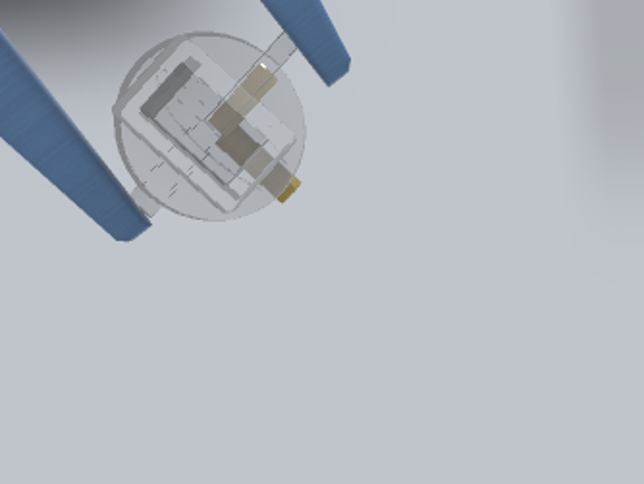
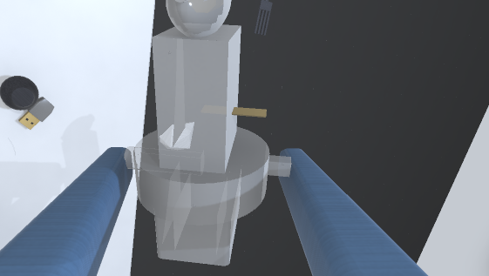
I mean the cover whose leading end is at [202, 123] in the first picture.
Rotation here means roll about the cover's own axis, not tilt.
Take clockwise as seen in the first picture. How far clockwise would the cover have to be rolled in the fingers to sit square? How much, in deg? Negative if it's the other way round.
10.2

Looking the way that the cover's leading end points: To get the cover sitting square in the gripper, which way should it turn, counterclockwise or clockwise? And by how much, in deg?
10.2° counterclockwise

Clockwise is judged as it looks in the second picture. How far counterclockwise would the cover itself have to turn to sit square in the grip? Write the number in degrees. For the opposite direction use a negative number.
10.2

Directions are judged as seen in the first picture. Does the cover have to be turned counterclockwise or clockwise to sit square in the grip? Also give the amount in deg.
10.2° clockwise
